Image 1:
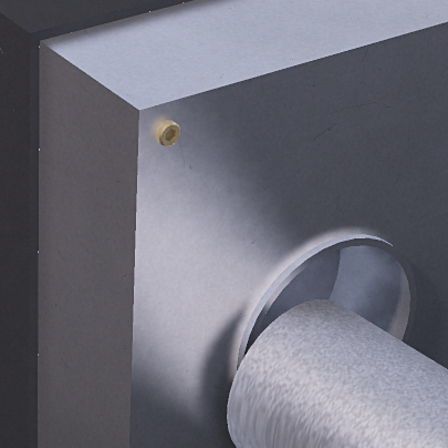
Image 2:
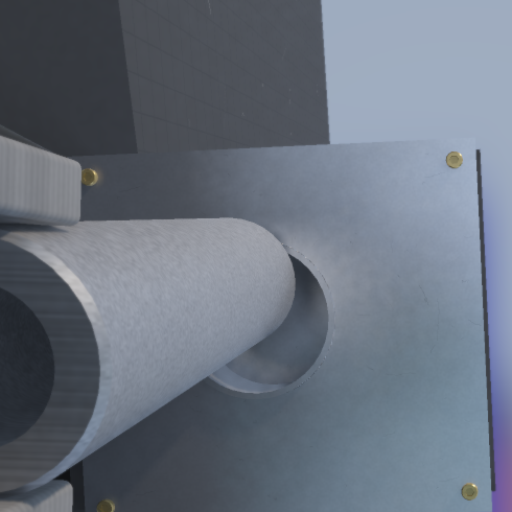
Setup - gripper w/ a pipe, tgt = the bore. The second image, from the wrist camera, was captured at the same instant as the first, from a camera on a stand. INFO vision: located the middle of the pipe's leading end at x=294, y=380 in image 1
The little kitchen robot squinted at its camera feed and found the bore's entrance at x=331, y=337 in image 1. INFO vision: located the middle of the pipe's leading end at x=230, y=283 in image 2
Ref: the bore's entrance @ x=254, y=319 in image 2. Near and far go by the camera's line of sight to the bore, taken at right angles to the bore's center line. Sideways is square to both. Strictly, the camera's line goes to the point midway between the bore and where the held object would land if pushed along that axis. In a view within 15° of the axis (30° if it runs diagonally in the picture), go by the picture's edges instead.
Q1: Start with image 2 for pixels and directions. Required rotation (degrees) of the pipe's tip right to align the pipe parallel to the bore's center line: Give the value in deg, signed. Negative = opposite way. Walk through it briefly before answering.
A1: Tip at x=230, y=283
50 mm back along its center line: x=164, y=303
If it were straight, that would be at x=160, y=280
The difference has a component of 2.9 px right
At about 5.2 px/mm, that's 2.9 / 5.2 = 0.6 mm
Its back end leans asin(0.6 / 50) = 1° that way, so its tip points left
So: 1

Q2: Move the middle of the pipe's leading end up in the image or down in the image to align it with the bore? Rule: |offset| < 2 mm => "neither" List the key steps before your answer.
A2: Tip at x=230, y=283, bore at x=254, y=319
Gap along the axis ≈ 1.6 mm
Pushed straight in, it lands at x=232, y=283
Its miss has a component of 36.1 px up in the image
Scale that way ≈ 3.98 px/mm
Offset = 36.1 / 3.98 = 9.1 mm
So: Down

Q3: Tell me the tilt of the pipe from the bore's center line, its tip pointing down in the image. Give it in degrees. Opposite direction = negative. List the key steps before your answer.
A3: Tip at x=230, y=283
50 mm back along its center line: x=164, y=303
If it were straight, that would be at x=160, y=280
The difference has a component of 23.1 px down in the image
At about 5.2 px/mm, that's 23.1 / 5.2 = 4.4 mm
Its back end leans asin(4.4 / 50) = 5° that way, so its tip points up in the image
So: -5
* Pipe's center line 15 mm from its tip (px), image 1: x=352, y=419
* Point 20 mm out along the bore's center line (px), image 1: x=403, y=391
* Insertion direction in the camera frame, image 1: [-0.51, -0.40, 0.77]
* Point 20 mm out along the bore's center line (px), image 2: x=233, y=322
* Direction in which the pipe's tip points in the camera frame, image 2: [-0.01, -0.10, 0.99]
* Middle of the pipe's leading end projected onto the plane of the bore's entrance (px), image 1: x=288, y=376
